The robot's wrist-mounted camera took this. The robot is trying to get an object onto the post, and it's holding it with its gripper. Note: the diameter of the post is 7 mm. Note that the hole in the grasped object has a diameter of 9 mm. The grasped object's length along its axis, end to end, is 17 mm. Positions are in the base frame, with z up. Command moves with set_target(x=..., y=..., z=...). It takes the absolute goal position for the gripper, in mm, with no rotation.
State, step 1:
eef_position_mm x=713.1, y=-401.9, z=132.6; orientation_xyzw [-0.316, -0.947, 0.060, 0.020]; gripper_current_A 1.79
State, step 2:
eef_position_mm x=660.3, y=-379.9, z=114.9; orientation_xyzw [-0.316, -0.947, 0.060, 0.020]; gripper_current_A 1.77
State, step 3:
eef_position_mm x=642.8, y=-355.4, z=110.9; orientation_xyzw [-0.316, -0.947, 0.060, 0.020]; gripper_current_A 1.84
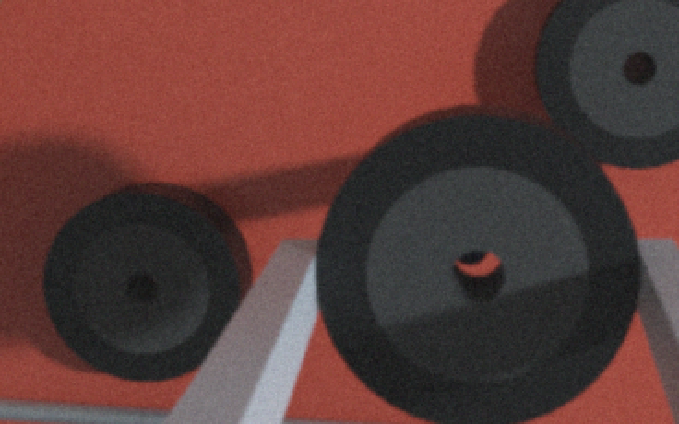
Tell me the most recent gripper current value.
1.84 A
